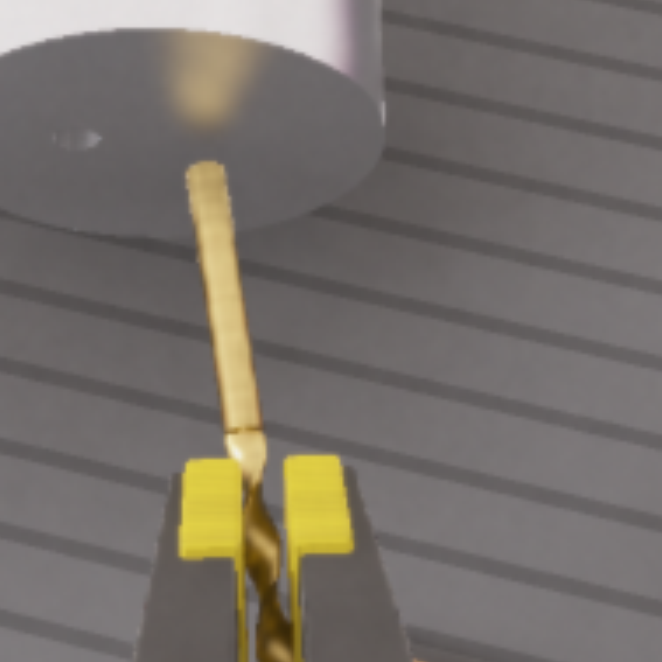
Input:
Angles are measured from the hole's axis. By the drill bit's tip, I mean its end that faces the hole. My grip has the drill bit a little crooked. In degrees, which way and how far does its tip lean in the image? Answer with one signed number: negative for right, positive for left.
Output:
7°
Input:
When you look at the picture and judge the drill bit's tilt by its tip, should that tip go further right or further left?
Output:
The tip should go further right.
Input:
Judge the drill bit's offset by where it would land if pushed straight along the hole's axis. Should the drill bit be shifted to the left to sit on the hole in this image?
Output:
Yes
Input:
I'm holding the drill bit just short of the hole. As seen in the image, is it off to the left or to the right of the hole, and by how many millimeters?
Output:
To the right, 13.9 mm
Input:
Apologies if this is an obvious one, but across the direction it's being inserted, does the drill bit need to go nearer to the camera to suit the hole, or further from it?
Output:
nearer
